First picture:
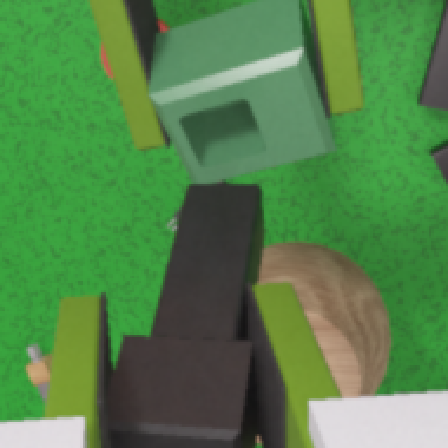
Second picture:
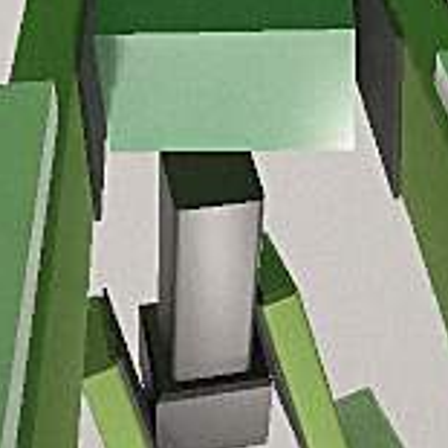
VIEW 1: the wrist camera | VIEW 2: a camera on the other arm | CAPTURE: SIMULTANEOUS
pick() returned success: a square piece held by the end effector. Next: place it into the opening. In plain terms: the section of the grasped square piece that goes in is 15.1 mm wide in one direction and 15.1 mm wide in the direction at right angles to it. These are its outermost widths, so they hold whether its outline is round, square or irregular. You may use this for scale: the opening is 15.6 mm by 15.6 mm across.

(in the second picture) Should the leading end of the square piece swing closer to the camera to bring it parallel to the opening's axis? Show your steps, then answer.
Leading end at (211, 171)
50 mm back along its center line: (202, 367)
If it were straight, that would be at (228, 342)
The difference has a component of 23.5 px closer to the camera
At about 4.94 px/mm, that's 23.5 / 4.94 = 4.8 mm
Its tail end leans asin(4.8 / 50) = 6° that way, so its leading end points farther from the camera
So: yes

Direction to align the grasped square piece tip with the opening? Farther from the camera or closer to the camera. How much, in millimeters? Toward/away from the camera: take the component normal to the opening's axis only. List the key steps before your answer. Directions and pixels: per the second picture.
The second picture: leading end at (211, 171), opening at (200, 86)
The first picture: leading end at (226, 213), opening at (223, 134)
Let g be the gap along the axis, d the offset away from the second picture's camera, and s the offset to the right in the second picture
s ≈ 0.3 mm
In the second picture it looks 13.9 mm out along the axis: 0.69 g - 0.72 d = 13.9
In the first picture it looks 15.6 mm out along the axis: 0.64 g + 0.75 d - 0.17 s = 15.6
Solving: g = 22.2 mm, d = 1.9 mm
So: closer, 1.9 mm

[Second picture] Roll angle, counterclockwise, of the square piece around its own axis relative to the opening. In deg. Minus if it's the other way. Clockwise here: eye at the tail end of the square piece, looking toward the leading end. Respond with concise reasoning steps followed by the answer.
Across its leading end, its midline runs from (166, 177) to (255, 166)
Matched to the opening, that would run from (165, 169) to (257, 174)
So it's rolled about 14° clockwise
So: -14
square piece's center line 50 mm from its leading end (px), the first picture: (187, 412)
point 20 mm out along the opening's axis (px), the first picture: (222, 198)
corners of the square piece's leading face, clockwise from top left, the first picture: (185, 183), (261, 184), (265, 241), (193, 239)
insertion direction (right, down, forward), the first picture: [0.07, -0.76, 0.64]
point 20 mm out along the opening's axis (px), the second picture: (209, 173)
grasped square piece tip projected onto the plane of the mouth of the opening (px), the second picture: (201, 76)
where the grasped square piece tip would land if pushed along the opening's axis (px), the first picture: (226, 141)

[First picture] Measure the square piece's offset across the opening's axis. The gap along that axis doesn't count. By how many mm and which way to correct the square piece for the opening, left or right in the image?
0.7 mm left

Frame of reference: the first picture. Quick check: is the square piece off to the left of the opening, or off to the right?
It's off to the right.
